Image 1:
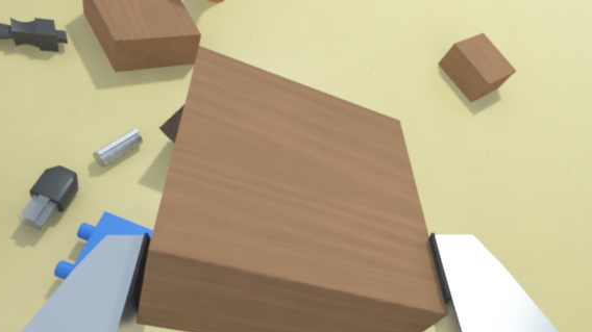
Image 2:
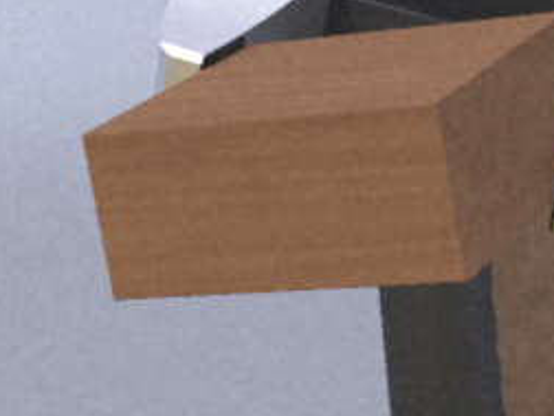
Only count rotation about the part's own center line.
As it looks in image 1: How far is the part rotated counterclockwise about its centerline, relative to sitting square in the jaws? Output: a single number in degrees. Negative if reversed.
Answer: -21

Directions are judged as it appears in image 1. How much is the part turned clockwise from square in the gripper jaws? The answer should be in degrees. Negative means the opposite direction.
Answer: 21

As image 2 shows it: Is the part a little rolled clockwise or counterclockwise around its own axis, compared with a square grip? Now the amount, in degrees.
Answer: counterclockwise, 21 degrees

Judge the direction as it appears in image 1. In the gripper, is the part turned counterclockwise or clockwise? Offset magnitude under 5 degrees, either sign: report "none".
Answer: clockwise
